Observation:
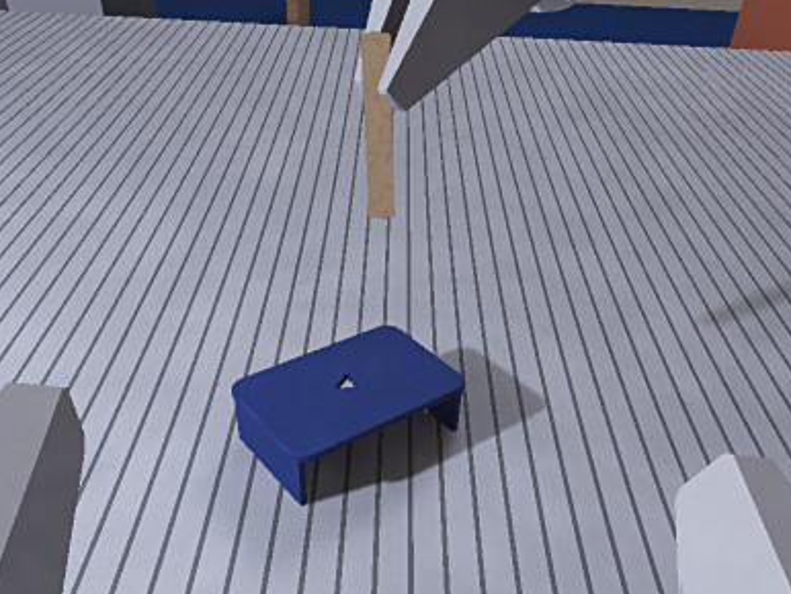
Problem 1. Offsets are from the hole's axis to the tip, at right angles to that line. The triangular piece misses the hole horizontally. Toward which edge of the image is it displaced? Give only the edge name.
right

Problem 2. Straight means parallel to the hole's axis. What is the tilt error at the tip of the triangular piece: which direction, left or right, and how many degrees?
Right, 3°

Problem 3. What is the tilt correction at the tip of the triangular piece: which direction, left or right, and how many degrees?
Left, 3°

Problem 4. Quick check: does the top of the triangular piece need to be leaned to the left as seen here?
No.

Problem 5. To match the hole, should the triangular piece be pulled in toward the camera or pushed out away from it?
Pulled in

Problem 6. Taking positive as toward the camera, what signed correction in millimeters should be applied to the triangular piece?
+3.7 mm

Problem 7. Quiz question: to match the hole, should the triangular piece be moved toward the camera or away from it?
Toward it

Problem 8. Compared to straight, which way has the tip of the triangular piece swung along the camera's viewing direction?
Toward the camera

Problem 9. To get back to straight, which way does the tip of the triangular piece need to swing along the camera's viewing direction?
Away from the camera

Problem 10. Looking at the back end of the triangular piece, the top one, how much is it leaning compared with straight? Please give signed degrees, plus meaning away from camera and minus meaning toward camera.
+5°
